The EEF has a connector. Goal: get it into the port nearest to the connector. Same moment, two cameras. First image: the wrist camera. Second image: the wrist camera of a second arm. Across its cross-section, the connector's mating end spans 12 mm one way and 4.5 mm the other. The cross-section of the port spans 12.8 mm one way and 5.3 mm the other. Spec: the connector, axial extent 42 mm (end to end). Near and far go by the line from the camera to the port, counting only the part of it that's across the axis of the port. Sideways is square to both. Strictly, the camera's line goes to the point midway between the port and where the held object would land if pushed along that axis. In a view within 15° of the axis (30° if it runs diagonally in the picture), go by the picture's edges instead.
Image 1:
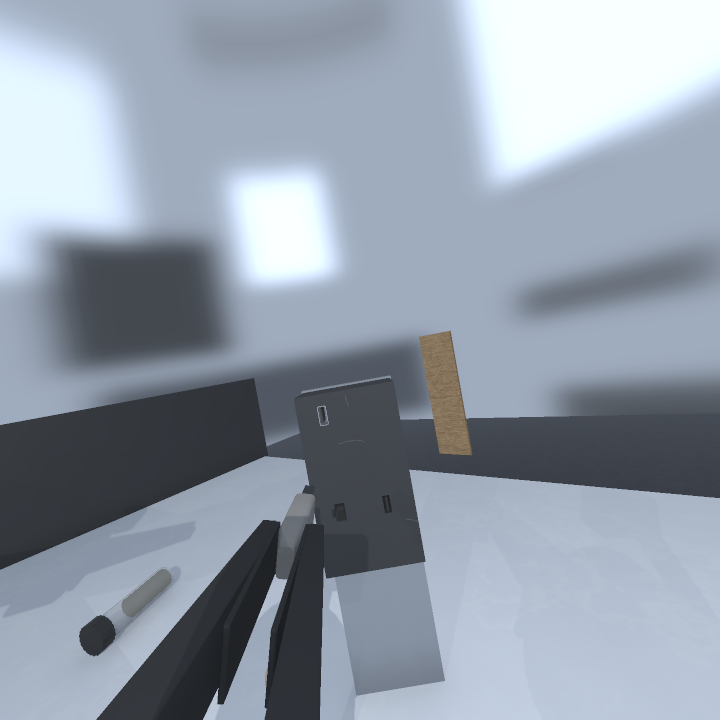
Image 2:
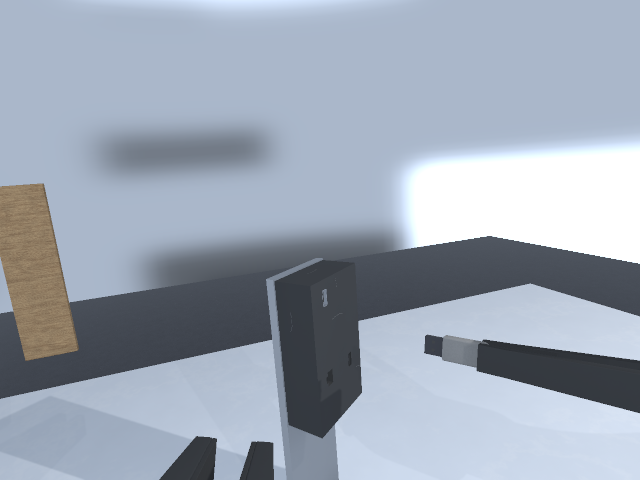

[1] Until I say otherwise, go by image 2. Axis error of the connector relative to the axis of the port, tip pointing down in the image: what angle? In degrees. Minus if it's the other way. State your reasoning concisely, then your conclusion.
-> Tip at (425, 343)
30 mm back along its center line: (473, 353)
If it were straight, that would be at (473, 353)
The difference has a component of 0.0 px up in the image
At about 1.63 px/mm, that's 0.0 / 1.63 = 0.0 mm
Its rear end leans asin(0.0 / 30) = 0° that way
Answer: 0
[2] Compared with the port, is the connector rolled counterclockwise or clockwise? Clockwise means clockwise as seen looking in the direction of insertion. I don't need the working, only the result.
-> Clockwise
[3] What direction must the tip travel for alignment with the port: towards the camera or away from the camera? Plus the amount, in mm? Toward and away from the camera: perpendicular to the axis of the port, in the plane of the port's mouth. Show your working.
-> Image 2: tip at (425, 343), port at (324, 297)
Image 1: tip at (309, 498), port at (322, 415)
Let g be the gap along the axis, d the offset away from image 2's camera, and s the offset downward in image 2
s ≈ 19.6 mm
In image 2 it looks 71.4 mm out along the axis: 0.85 g + 0.52 d - 0.02 s = 71.4
In image 1 it looks 15.4 mm across the axis (right is positive): 0.95 d + 0.32 s = 15.4
Solving: g = 78.6 mm, d = 9.6 mm
Answer: 9.6 mm towards
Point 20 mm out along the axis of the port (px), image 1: (318, 421)
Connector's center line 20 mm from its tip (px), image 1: (300, 523)
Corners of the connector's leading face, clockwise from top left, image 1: (305, 484), (315, 485), (313, 512), (303, 512)
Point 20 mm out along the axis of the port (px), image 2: (347, 301)
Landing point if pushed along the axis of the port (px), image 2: (326, 324)
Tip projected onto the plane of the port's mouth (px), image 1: (328, 446)
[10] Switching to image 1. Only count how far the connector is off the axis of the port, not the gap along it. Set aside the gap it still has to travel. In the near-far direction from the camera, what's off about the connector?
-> It's too far from the camera.
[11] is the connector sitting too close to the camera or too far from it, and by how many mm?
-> too far from the camera, 17.4 mm
